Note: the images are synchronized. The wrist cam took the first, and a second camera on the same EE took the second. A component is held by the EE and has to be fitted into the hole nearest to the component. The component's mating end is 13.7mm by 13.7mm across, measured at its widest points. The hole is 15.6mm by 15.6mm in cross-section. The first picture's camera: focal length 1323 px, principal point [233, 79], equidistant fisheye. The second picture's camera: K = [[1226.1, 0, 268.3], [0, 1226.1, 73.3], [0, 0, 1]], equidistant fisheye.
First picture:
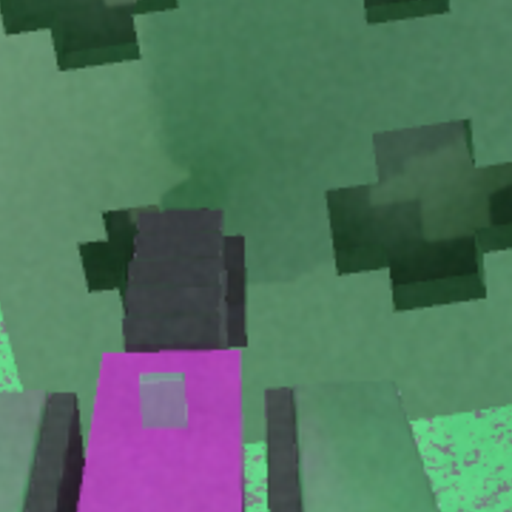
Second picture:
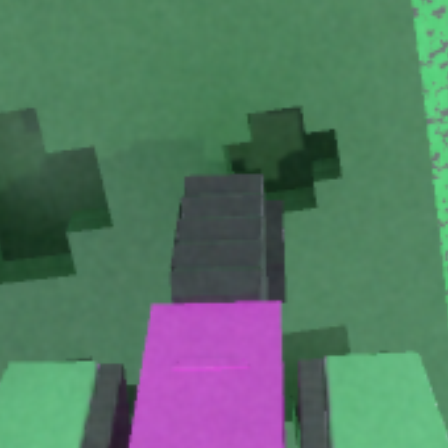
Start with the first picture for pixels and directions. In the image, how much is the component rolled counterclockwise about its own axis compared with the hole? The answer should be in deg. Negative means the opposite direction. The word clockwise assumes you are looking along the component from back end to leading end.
-6.9
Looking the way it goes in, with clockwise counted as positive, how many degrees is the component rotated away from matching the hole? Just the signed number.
+6.9
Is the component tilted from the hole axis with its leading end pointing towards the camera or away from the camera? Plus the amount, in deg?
0.0°
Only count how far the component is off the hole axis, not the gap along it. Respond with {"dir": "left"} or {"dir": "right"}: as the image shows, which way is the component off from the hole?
{"dir": "right"}
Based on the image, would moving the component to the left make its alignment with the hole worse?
No
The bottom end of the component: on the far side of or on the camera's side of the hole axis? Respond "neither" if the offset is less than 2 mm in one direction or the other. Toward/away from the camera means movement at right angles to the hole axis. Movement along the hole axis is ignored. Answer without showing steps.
camera's side
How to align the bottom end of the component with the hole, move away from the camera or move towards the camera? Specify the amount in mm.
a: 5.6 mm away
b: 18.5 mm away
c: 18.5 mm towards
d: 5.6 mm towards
a
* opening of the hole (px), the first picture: [140, 260]
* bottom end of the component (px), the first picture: [190, 255]
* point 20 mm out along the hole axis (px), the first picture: [130, 339]
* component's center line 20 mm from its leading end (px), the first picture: [184, 338]
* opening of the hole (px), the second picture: [282, 161]
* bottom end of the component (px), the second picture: [232, 219]
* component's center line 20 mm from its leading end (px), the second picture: [228, 294]
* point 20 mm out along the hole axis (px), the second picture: [284, 228]
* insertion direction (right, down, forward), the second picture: [0.00, -0.34, 0.94]
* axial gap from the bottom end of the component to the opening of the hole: 7.8 mm
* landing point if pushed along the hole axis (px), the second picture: [233, 193]
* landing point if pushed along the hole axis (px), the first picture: [191, 227]
